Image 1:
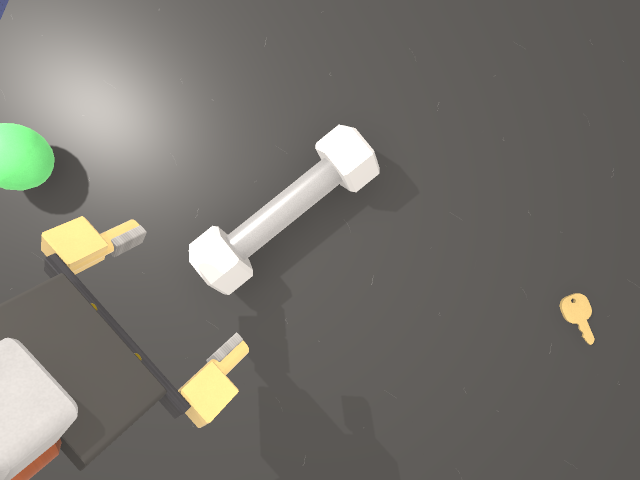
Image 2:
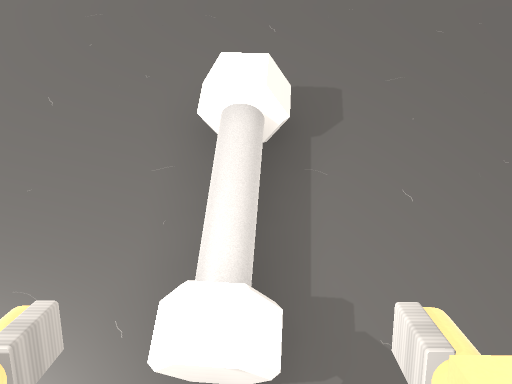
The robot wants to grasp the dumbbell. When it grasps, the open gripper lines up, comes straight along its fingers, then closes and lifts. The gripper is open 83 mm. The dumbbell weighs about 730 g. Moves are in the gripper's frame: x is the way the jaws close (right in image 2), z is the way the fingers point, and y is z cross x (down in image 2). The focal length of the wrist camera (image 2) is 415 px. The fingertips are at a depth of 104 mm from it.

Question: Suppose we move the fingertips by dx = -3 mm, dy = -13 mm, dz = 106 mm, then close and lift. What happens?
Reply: It's held firmly, and lifts cleanly.

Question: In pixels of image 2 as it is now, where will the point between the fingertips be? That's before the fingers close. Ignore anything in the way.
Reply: (239, 188)
